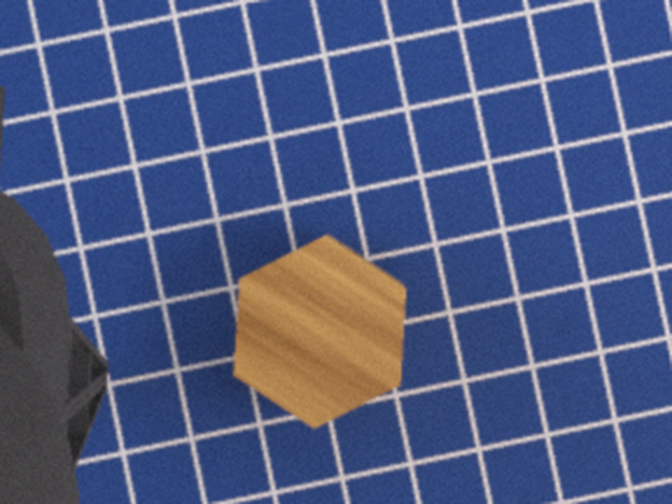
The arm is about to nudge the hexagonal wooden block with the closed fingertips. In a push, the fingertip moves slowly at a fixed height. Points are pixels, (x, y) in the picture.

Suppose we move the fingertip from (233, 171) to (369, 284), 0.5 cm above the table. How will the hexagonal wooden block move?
It slides, and turns clockwise by about 40° (seen from above).
